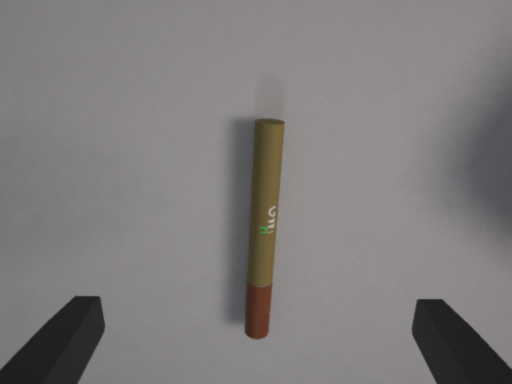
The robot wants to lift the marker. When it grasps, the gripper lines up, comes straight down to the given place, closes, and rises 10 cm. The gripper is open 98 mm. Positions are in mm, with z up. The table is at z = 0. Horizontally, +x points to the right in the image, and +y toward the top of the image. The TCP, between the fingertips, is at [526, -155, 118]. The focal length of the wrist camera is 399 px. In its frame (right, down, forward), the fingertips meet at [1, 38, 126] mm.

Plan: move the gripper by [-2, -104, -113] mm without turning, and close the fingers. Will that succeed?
Yes.

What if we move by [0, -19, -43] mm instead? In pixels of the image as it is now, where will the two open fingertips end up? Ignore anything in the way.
[145, 284] and [371, 286]

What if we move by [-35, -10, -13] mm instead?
[21, 309] and [296, 311]
